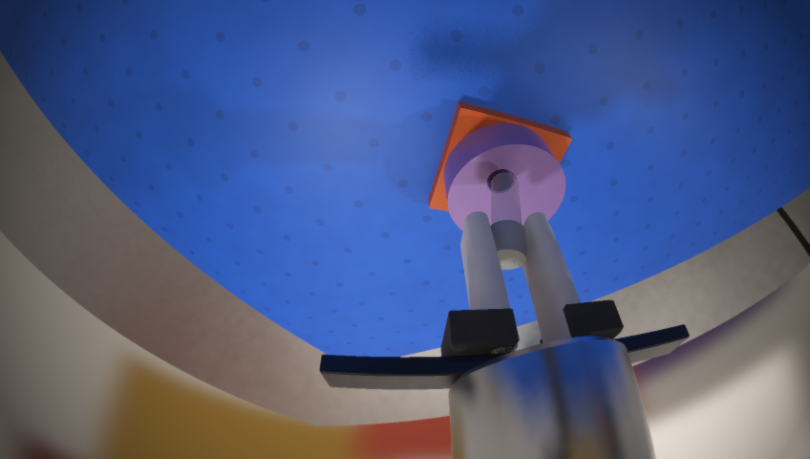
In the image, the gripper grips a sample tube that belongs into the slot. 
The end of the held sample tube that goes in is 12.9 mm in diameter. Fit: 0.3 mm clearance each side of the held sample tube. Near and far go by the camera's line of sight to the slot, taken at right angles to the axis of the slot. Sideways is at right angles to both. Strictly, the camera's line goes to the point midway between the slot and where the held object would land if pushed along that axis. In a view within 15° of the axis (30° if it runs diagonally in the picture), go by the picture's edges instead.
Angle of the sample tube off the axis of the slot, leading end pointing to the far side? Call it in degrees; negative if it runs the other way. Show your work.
Leading end at (504, 181)
30 mm back along its center line: (506, 233)
If it were straight, that would be at (521, 225)
The difference has a component of 3.7 px to the far side
At about 1.63 px/mm, that's 3.7 / 1.63 = 2.3 mm
Its rear end leans asin(2.3 / 30) = 4° that way, so its leading end points to the near side
=> -4
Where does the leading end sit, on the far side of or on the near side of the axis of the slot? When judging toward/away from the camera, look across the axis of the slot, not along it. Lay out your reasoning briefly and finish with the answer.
Leading end at (504, 181), slot at (500, 181)
Gap along the axis ≈ 5.8 mm
Pushed straight in, it lands at (502, 174)
Its miss has a component of 6.2 px to the near side
Scale that way ≈ 1.59 px/mm
Offset = 6.2 / 1.59 = 3.9 mm
=> Near side
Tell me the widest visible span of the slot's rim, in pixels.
27
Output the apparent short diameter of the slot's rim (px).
21
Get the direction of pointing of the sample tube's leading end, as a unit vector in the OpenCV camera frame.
[0.17, -0.81, 0.57]
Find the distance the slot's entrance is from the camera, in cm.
16.2 cm
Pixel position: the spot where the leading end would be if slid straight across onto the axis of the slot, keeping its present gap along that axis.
(503, 188)
